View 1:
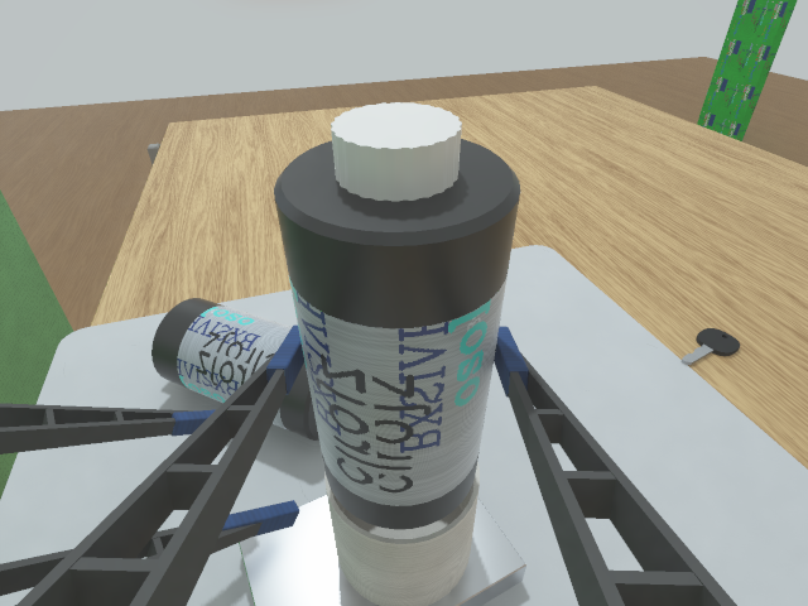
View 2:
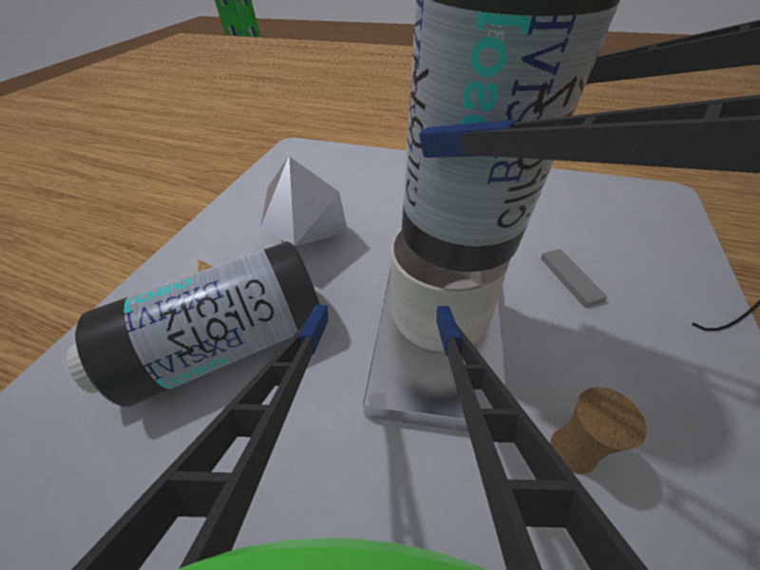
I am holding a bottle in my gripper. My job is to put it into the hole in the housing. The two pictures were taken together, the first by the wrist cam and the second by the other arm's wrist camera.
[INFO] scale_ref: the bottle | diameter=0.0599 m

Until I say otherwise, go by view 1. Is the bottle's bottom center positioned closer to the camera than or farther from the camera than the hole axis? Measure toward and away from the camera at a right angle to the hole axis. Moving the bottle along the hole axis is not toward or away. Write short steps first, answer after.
View 1: bottom at (400, 457), hole at (402, 467)
View 2: bottom at (458, 232), hole at (449, 247)
Let g be the gap along the axis, d the offset away from view 1's camera, and s the offset to the right in view 1
s ≈ -0.6 mm
In view 1 it looks 3.9 mm out along the axis: 0.58 g + 0.82 d = 3.9
In view 2 it looks 3.9 mm across the axis (right is positive): -0.92 d + 0.39 s = 3.9
Solving: g = 13.1 mm, d = -4.5 mm
Answer: closer

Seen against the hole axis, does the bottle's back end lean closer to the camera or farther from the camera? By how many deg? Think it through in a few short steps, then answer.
Bottom at (400, 457)
50 mm back along its center line: (399, 372)
If it were straight, that would be at (398, 365)
The difference has a component of 5.9 px closer to the camera
At about 2.08 px/mm, that's 5.9 / 2.08 = 2.8 mm
Its back end leans asin(2.8 / 50) = 3° that way, so its bottom points farther from the camera
Answer: closer, 3°

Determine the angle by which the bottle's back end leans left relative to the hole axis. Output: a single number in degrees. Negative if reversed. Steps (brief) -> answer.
Bottom at (400, 457)
50 mm back along its center line: (399, 372)
If it were straight, that would be at (398, 365)
The difference has a component of 0.6 px right
At about 2.96 px/mm, that's 0.6 / 2.96 = 0.2 mm
Its back end leans asin(0.2 / 50) = 0° that way
Answer: 0
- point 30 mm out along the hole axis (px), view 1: (401, 420)
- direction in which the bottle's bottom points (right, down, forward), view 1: [0.01, 0.78, 0.63]
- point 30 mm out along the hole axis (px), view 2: (455, 201)
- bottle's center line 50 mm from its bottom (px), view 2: (480, 138)
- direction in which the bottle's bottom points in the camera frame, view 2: [0.00, 0.65, 0.76]
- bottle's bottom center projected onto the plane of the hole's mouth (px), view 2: (456, 251)
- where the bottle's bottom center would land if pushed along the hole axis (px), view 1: (401, 477)

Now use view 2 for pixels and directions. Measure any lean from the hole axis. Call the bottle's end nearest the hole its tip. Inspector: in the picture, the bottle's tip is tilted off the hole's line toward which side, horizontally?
Left

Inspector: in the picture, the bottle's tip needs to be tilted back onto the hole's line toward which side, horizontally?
Right
